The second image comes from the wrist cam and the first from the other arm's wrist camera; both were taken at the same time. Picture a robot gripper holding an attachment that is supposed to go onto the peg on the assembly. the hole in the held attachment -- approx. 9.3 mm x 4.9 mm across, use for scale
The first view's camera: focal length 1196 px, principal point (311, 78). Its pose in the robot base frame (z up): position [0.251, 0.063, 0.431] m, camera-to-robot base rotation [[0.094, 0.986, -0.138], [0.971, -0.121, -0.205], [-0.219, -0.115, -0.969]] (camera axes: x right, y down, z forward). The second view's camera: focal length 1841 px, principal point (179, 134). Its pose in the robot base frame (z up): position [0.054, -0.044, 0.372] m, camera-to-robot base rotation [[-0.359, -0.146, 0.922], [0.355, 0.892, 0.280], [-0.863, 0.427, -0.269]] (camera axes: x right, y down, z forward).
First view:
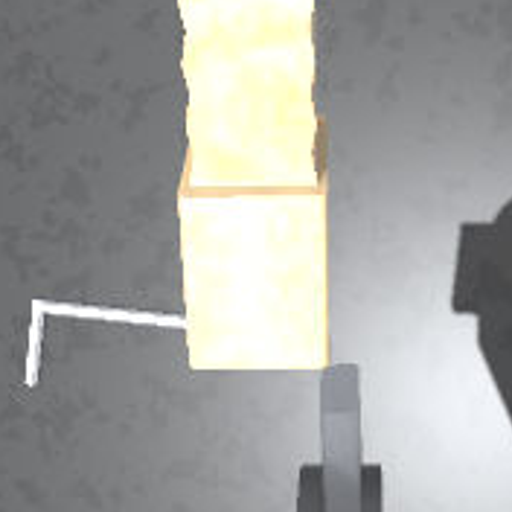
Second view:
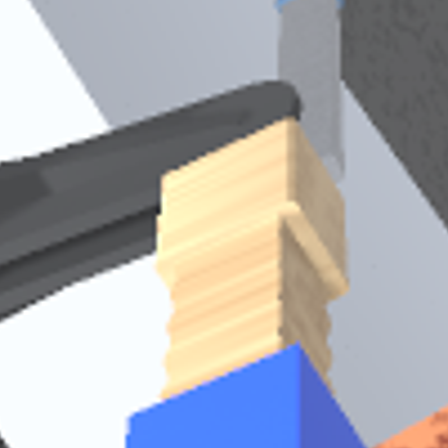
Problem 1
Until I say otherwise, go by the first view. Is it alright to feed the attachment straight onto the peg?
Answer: Not yet. Shift the attachment 7.9 mm to the right and 3.2 mm away from the viewer. Then guide it straight on.
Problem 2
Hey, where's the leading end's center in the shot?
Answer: (263, 318)
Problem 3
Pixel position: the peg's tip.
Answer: (339, 387)
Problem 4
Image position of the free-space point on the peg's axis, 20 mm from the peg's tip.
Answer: (332, 233)
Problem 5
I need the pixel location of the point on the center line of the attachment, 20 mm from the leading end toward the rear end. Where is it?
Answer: (256, 149)
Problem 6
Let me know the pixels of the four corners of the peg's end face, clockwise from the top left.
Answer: (321, 364), (358, 364), (358, 412), (319, 412)
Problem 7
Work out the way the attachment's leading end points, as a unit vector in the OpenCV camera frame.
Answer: [0.02, 0.92, 0.39]
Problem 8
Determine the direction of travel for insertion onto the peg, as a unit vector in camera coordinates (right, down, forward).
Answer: [0.05, 0.92, 0.39]
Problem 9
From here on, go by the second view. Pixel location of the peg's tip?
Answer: (309, 178)
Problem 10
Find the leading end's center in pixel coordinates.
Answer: (254, 189)
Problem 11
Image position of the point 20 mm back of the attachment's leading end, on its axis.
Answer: (251, 279)
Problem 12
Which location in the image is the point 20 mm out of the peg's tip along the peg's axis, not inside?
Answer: (309, 259)
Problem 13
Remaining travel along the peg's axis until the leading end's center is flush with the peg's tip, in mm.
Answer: 12.0 mm
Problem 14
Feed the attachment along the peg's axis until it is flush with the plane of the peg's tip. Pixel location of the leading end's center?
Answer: (256, 143)
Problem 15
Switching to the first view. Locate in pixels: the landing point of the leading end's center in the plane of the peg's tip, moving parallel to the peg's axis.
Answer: (269, 410)
